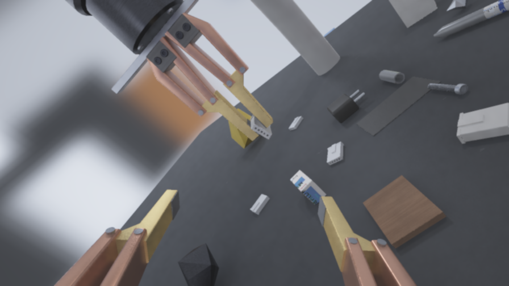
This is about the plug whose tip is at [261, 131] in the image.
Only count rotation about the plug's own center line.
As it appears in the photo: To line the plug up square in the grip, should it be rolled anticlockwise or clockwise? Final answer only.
clockwise

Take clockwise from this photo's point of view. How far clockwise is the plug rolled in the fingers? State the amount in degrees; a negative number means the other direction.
-13.2

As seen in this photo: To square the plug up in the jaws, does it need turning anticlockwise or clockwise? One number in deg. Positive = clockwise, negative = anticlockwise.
13.2

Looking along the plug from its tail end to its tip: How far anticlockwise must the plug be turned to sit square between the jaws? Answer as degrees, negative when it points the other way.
13.2
